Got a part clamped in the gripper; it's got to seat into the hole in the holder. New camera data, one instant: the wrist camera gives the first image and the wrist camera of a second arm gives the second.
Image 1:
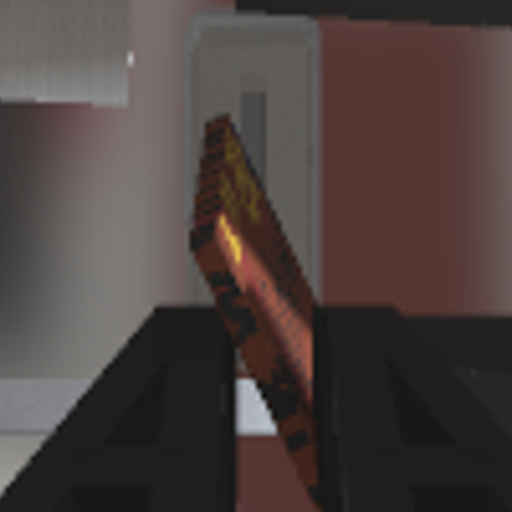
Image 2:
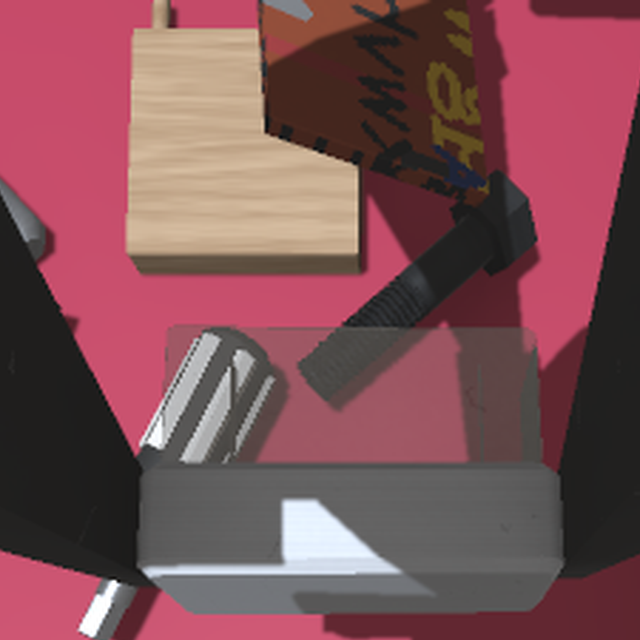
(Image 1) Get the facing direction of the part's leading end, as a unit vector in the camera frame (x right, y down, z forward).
[0.00, -0.10, 1.00]

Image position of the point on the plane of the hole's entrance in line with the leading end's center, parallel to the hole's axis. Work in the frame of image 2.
(385, 353)

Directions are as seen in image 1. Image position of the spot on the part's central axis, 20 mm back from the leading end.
(277, 327)

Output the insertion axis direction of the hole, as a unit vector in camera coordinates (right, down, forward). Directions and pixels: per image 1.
[0.00, -0.03, 1.00]

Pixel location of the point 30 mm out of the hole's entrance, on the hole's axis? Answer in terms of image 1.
(252, 301)

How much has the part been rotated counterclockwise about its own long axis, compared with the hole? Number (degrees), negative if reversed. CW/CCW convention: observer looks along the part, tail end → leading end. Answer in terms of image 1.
25

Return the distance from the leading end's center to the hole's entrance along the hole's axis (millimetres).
20.9

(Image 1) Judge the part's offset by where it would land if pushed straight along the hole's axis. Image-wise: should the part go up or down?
Down

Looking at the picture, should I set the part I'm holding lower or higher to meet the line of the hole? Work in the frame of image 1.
lower

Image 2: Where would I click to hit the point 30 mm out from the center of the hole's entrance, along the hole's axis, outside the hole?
(357, 108)

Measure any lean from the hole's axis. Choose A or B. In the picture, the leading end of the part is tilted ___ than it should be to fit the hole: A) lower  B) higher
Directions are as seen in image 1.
B

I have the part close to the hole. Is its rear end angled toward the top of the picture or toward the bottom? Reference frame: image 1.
Bottom

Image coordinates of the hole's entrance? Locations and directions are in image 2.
(357, 364)

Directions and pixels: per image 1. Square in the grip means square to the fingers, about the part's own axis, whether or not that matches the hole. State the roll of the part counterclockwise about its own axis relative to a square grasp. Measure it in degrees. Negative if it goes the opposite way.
25

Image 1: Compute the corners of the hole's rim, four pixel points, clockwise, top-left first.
(239, 92), (265, 92), (265, 327), (240, 327)

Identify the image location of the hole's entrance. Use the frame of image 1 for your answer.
(252, 209)

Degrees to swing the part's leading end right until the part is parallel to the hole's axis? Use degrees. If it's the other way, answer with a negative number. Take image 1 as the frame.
0

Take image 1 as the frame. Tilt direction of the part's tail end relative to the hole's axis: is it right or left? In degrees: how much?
0°

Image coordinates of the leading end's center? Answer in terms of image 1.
(273, 236)

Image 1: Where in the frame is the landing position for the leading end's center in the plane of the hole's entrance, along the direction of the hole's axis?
(270, 182)

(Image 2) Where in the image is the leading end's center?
(384, 167)

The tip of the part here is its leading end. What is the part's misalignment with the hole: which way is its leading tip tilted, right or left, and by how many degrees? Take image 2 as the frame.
Right, 4 degrees

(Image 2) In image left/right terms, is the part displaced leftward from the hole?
No

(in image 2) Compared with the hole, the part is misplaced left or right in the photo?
Right
